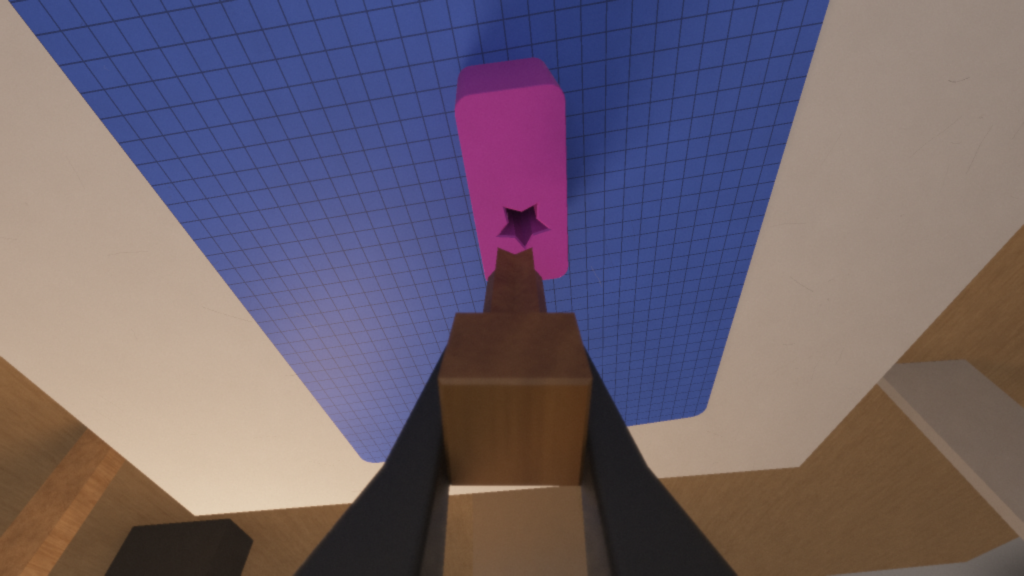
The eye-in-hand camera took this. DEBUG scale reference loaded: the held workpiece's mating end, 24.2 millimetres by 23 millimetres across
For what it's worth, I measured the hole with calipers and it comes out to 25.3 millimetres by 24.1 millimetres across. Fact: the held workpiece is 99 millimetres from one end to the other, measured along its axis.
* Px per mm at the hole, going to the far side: 1.7
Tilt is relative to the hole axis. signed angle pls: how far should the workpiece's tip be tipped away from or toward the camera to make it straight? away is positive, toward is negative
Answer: -15°
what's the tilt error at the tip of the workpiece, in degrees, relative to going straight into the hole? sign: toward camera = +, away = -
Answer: -15°
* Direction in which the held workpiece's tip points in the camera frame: [0.01, -0.43, 0.90]
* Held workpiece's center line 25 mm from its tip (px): (514, 294)
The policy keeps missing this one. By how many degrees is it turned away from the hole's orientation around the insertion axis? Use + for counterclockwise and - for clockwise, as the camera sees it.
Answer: -6°
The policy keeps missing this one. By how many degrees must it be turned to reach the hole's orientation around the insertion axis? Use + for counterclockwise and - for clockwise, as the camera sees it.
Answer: 6°
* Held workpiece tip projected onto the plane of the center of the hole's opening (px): (509, 232)
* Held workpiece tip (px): (514, 269)
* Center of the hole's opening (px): (523, 225)
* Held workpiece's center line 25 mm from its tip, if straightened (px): (520, 307)
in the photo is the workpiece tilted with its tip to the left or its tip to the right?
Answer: right
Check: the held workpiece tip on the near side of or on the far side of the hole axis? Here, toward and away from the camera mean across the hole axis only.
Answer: Far side
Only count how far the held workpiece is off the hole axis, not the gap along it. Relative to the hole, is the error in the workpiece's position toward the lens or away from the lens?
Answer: Away from the lens
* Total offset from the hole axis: 7.6 mm
